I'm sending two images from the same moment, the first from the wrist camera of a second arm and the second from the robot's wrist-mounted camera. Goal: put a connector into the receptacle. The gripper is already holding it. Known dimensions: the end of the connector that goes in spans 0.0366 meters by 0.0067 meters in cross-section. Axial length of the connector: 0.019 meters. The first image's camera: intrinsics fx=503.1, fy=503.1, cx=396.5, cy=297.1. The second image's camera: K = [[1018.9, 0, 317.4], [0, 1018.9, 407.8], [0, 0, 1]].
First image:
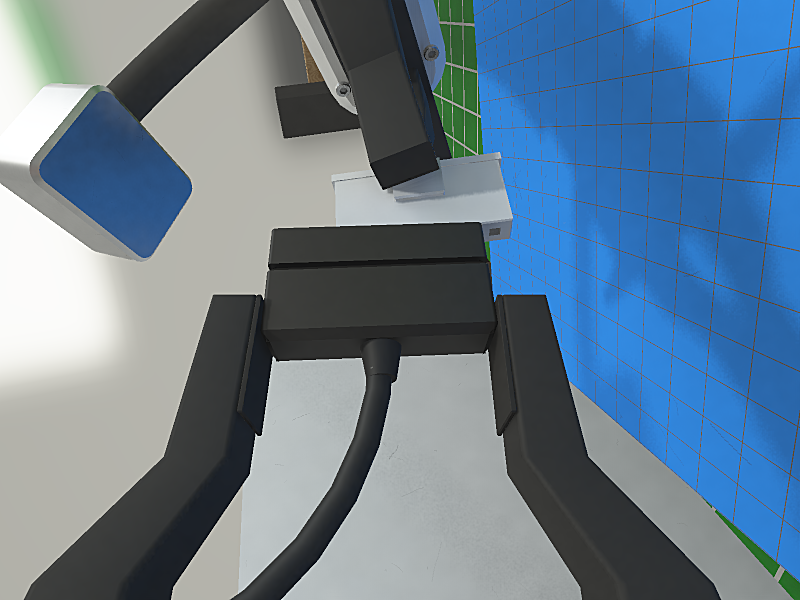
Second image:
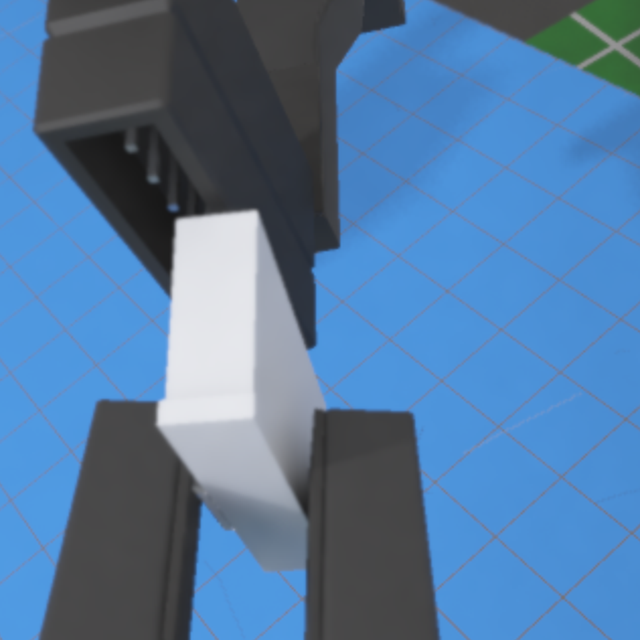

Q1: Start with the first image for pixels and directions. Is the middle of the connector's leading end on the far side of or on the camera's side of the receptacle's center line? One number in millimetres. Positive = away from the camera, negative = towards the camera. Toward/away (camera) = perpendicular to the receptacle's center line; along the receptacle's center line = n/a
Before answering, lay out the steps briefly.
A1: The first image: leading end at [425, 240], receptacle at [377, 241]
The second image: leading end at [263, 324], receptacle at [199, 260]
Let g be the gap along the axis, d the offset away from the first image's camera, and s the offset to the right in the first image
s ≈ 9.8 mm
In the first image it looks -0.1 mm out along the axis: 0.79 g - 0.61 d + 0.04 s = -0.1
In the second image it looks 6.3 mm across the axis (right is positive): 0.94 d + 0.34 s = 6.3
Solving: g = 1.8 mm, d = 3.2 mm
So: 3.2

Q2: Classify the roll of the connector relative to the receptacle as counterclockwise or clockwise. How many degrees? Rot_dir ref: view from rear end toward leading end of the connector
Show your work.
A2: Across its leading end, its midline runs from [339, 251] to [512, 229]
Matched to the receptacle, that would run from [338, 246] to [510, 235]
So it's rolled about 6° clockwise
So: Clockwise, 6 degrees

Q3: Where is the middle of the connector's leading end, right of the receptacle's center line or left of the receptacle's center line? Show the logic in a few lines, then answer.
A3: Leading end at [425, 240], receptacle at [377, 241]
Gap along the axis ≈ 1.9 mm
Pushed straight in, it lands at [425, 248]
Its miss has a component of 47.3 px right
Scale that way ≈ 4.85 px/mm
Offset = 47.3 / 4.85 = 9.8 mm
So: Right

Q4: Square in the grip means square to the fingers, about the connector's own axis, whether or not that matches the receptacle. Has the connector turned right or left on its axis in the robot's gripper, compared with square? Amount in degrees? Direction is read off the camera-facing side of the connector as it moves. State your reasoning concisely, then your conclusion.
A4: Across its leading end, its midline runs from [339, 251] to [512, 229]
Square in the fingers, that would run from [344, 261] to [511, 218]
So it's rolled about 12° right
So: Right, 12 degrees

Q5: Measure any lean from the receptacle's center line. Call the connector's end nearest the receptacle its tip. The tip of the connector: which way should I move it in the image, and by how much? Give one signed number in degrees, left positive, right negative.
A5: 2°

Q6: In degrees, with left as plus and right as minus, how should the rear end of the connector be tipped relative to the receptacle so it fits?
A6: -2°
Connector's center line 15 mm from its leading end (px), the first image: [417, 188]
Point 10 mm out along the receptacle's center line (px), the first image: [376, 204]
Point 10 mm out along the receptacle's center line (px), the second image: [196, 360]
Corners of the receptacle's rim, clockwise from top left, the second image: [63, 141], [154, 123], [296, 344], [231, 354]
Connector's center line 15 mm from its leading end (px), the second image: [260, 467]
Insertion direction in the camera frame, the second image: [-0.02, -0.92, 0.40]
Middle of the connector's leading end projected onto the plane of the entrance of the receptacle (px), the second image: [263, 307]

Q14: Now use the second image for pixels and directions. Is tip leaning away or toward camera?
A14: away

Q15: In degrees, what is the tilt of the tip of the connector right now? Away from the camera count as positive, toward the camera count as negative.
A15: +2°
